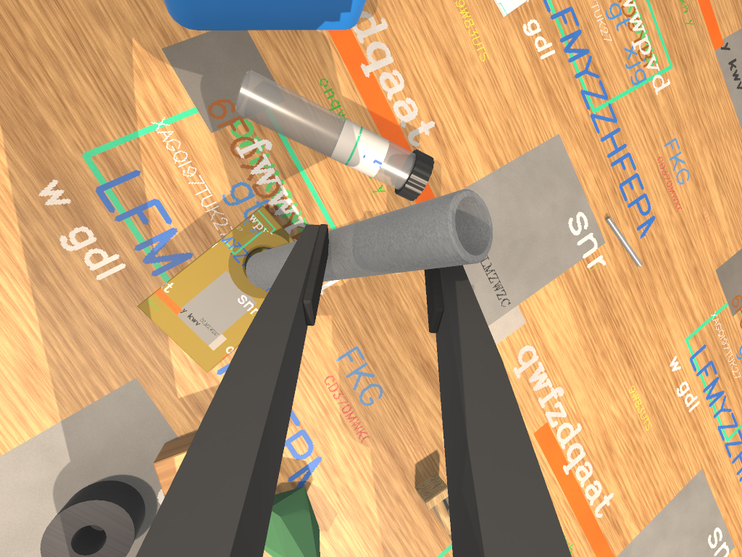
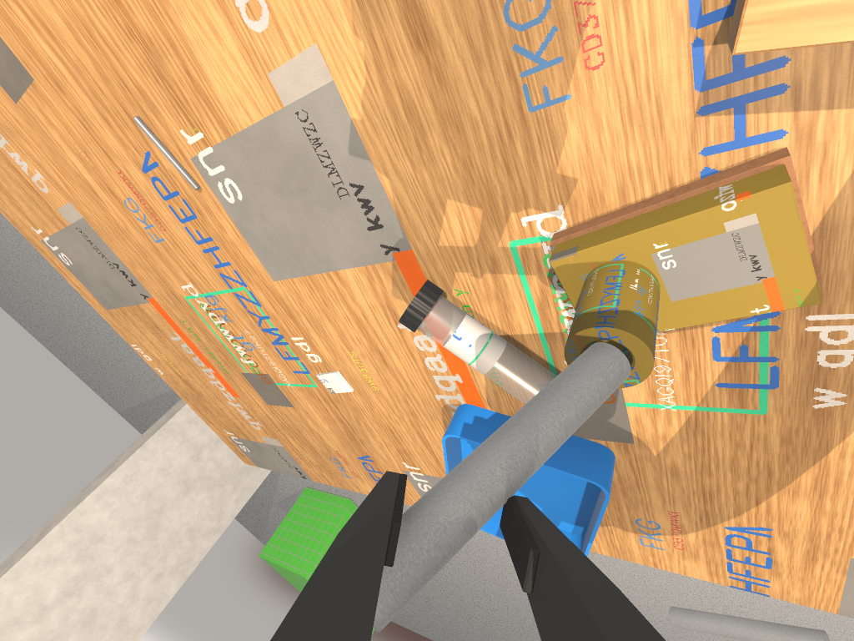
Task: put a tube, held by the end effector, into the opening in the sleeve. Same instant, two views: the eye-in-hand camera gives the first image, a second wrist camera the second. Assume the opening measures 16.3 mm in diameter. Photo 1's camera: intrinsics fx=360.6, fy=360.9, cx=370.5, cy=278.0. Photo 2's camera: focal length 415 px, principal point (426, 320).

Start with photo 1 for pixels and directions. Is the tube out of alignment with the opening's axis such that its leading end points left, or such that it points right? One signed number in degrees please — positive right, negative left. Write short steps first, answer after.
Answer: Leading end at (263, 270)
50 mm back along its center line: (328, 256)
If it were straight, that would be at (264, 269)
The difference has a component of 65.7 px right
At about 3.3 px/mm, that's 65.7 / 3.3 = 19.9 mm
Its tail end leans asin(19.9 / 50) = 23° that way, so its leading end points left
=> -23

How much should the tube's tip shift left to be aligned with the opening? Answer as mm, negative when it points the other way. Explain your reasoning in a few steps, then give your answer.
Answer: Leading end at (263, 270), opening at (264, 265)
Gap along the axis ≈ 3.3 mm
Pushed straight in, it lands at (263, 270)
Its miss has a component of 0.4 px left
Scale that way ≈ 2.39 px/mm
Offset = 0.4 / 2.39 = 0.2 mm
=> -0.2

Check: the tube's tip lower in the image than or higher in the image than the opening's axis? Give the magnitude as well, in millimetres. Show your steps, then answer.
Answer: Leading end at (263, 270), opening at (264, 265)
Gap along the axis ≈ 3.3 mm
Pushed straight in, it lands at (263, 270)
Its miss has a component of 5.3 px down in the image
Scale that way ≈ 2.29 px/mm
Offset = 5.3 / 2.29 = 2.3 mm
=> 2.3 mm lower
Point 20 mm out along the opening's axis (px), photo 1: (264, 264)
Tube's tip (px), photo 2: (608, 361)
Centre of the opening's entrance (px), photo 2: (606, 359)
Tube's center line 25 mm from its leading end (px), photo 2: (564, 403)
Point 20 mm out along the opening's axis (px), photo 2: (598, 401)
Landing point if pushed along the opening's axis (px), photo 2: (609, 355)
